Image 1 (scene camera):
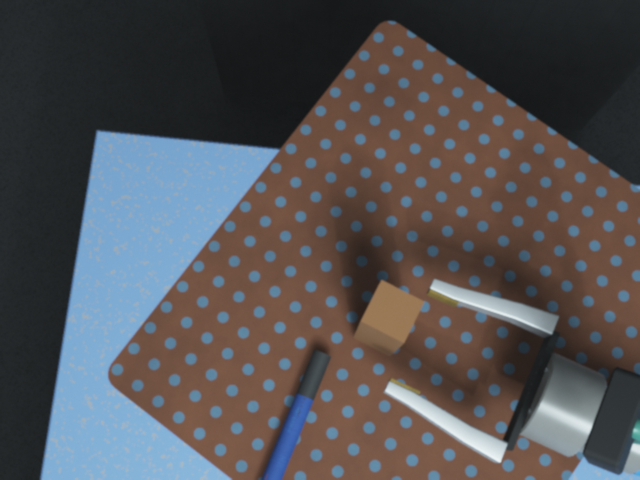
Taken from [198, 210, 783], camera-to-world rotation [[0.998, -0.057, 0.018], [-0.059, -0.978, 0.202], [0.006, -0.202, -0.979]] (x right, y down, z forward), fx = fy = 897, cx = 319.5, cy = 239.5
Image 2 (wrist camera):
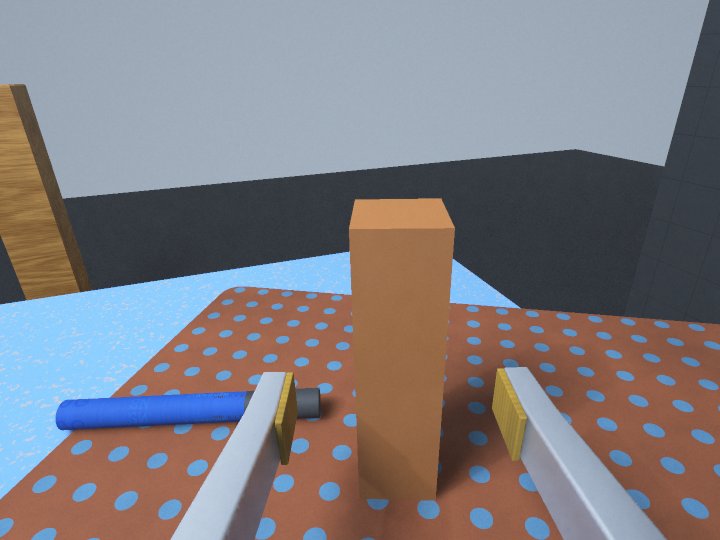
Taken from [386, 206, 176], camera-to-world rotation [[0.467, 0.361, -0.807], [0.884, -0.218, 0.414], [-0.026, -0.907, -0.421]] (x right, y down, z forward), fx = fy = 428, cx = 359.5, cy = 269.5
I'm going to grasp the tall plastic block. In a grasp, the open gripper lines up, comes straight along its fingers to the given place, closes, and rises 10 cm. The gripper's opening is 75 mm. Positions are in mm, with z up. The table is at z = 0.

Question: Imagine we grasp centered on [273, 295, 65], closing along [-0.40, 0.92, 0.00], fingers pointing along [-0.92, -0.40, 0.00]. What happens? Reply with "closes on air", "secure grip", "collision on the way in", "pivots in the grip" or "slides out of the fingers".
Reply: slides out of the fingers
